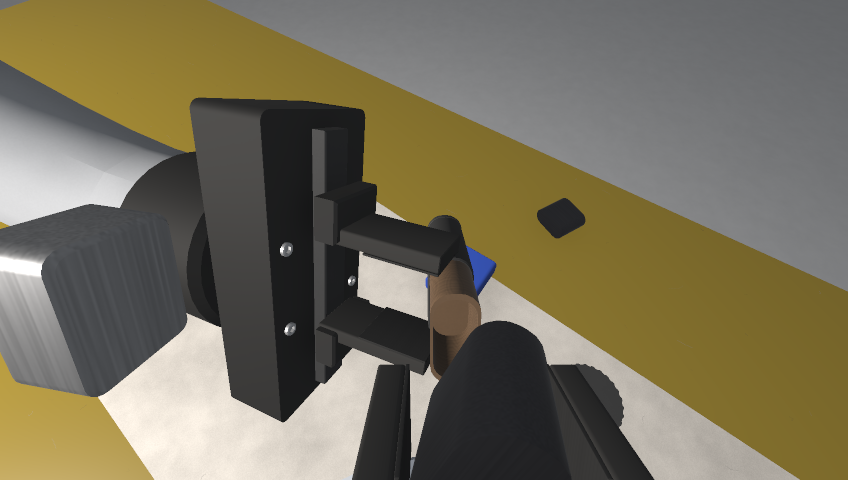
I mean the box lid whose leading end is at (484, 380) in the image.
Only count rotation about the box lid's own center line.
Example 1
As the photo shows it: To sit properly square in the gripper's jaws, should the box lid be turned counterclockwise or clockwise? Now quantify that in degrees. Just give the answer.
counterclockwise, 27°

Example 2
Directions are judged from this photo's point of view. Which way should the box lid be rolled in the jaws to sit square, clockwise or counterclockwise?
counterclockwise

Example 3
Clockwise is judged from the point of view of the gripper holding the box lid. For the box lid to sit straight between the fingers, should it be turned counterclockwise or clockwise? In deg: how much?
counterclockwise, 27°

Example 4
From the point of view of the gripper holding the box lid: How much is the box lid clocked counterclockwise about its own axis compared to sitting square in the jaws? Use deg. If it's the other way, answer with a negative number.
-27
